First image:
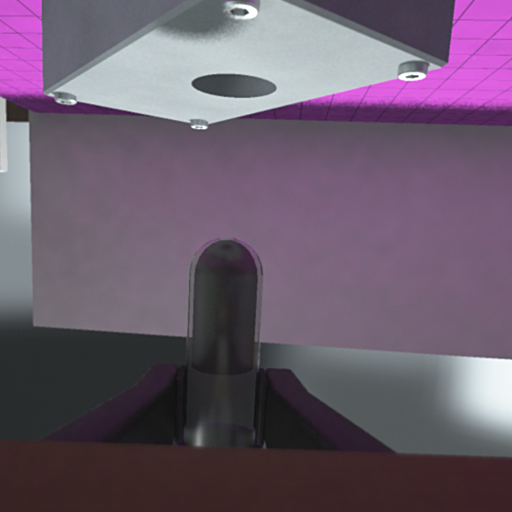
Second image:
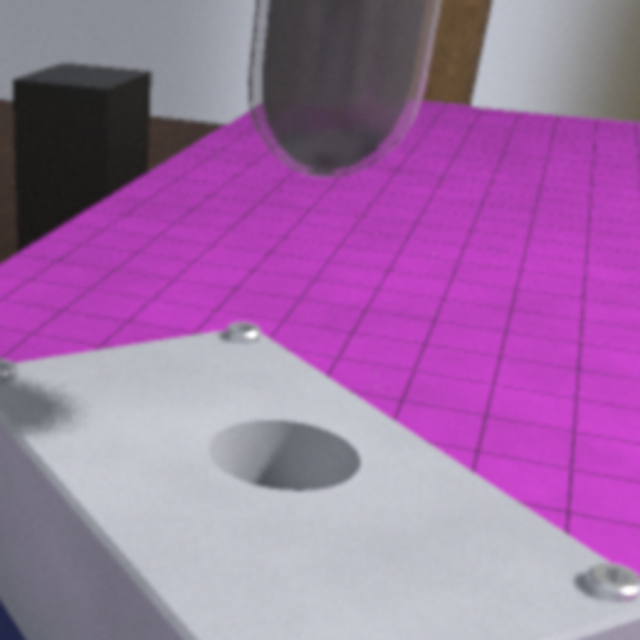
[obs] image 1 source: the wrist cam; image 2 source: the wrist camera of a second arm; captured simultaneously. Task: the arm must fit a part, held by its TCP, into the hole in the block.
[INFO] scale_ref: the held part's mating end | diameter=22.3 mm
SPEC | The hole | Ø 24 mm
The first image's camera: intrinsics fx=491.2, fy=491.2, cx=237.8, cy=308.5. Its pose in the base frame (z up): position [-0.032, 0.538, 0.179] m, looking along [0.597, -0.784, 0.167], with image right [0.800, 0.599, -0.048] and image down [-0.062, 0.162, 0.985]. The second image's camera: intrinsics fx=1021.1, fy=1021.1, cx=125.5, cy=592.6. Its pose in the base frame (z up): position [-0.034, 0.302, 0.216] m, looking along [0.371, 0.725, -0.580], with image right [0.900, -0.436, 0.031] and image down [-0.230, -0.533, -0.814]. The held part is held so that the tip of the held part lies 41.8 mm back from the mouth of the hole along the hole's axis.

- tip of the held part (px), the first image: (227, 237)
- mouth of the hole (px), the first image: (234, 86)
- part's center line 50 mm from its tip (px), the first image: (221, 399)
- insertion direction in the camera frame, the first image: [0.05, -0.98, -0.17]
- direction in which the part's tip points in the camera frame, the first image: [0.04, -0.98, -0.17]
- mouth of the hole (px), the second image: (284, 453)
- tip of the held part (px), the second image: (322, 174)
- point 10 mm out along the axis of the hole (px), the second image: (292, 394)
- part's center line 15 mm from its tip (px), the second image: (339, 48)
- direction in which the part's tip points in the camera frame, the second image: [-0.04, 0.81, 0.58]
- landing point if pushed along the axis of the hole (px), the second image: (284, 453)
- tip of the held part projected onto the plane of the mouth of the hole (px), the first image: (234, 86)
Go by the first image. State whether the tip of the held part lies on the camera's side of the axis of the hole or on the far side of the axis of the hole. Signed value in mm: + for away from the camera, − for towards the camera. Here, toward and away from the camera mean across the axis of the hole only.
0.0
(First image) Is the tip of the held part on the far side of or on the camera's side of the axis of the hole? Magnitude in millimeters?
0.0 mm
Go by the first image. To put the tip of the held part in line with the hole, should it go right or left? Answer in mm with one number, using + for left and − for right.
0.1
